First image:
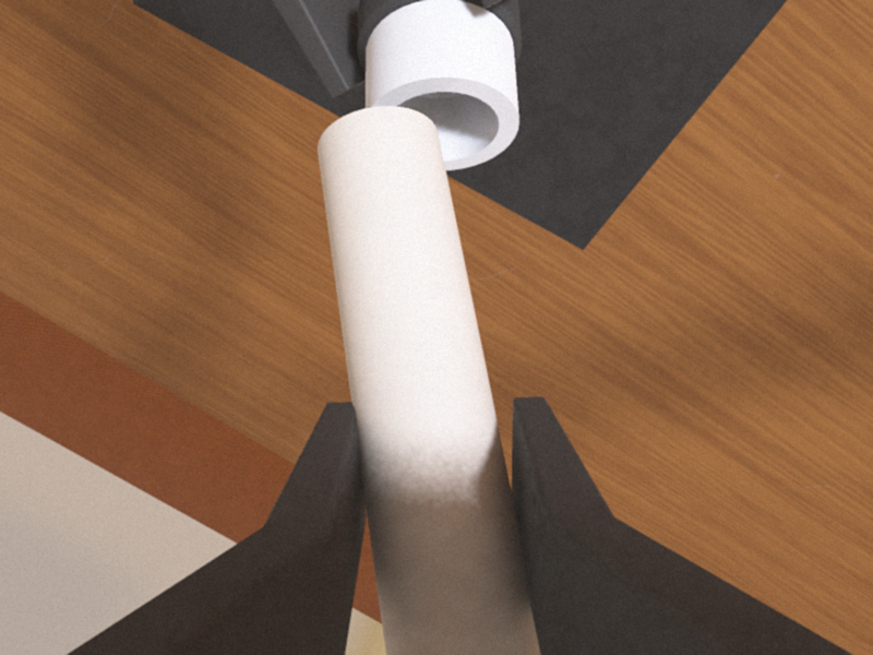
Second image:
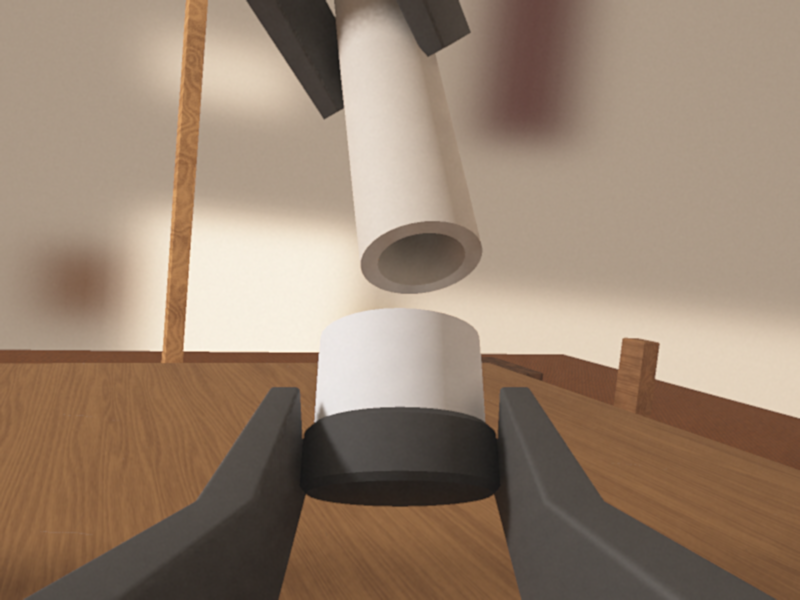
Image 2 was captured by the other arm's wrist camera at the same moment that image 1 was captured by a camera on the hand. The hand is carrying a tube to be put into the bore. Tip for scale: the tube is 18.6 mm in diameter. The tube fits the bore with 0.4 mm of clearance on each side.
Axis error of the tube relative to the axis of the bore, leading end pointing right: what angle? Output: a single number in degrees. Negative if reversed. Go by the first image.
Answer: -8.4

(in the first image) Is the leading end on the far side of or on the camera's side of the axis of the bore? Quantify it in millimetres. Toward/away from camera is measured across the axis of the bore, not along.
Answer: Camera's side, 7.6 mm

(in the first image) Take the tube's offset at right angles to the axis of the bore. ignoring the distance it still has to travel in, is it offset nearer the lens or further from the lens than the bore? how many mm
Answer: nearer the lens, 7.6 mm

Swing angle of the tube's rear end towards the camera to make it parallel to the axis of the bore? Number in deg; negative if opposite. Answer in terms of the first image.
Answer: -0.2

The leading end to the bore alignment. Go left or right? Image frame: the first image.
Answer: Right

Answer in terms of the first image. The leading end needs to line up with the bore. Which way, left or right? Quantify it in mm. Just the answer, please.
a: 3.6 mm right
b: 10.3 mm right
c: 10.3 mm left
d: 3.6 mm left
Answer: b
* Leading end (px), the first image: (378, 146)
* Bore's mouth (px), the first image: (442, 129)
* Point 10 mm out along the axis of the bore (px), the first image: (443, 181)
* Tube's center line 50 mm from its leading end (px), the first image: (434, 474)
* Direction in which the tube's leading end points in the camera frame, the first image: [-0.17, -0.94, 0.29]
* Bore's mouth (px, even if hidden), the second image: (400, 342)
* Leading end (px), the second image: (421, 260)
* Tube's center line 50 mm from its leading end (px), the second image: (386, 55)
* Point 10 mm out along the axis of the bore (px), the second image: (400, 288)
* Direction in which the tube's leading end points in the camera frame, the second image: [0.12, 0.85, -0.52]
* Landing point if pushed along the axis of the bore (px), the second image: (422, 310)
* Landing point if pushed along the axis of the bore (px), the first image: (378, 100)
